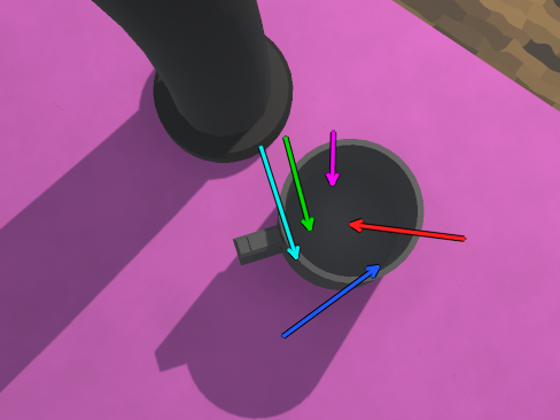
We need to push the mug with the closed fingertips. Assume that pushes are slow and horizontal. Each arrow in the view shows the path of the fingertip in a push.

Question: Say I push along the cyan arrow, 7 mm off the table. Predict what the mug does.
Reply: It slides, and turns counterclockwise by about 40° (seen from above).

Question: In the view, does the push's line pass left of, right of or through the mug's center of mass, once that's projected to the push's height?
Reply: Left of it

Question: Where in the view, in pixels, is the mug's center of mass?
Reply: [334, 223]

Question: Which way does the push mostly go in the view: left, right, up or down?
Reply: down

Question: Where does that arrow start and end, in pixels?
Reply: From [260, 147] to [296, 257]
